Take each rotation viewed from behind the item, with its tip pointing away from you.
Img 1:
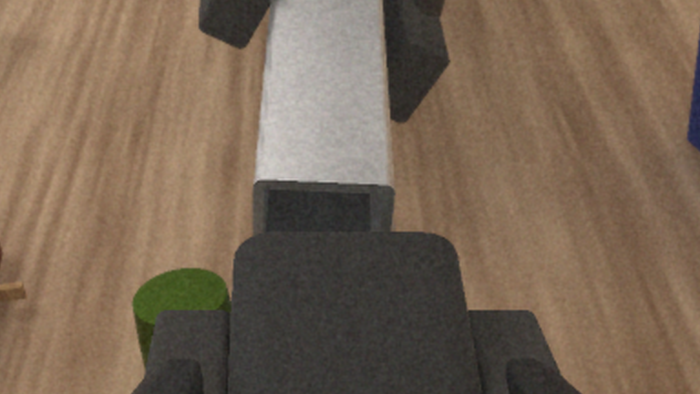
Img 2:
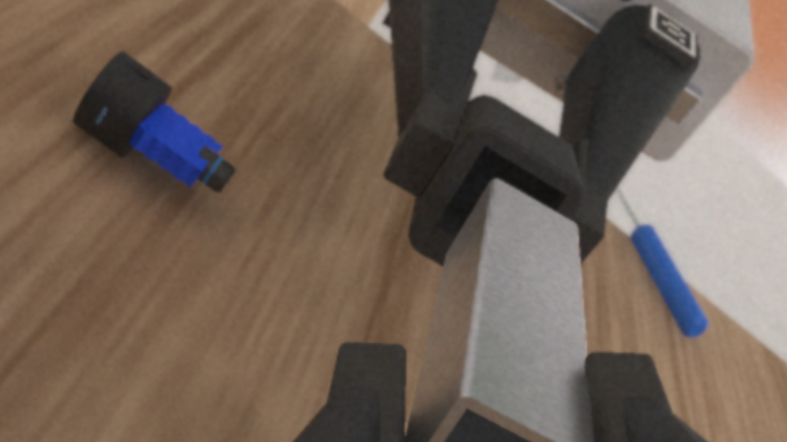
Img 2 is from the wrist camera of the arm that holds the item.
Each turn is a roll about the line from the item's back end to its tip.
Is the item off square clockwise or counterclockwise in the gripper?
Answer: Clockwise
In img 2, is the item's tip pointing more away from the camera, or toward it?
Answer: Away
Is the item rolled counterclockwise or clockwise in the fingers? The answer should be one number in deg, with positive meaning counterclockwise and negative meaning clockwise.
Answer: -27
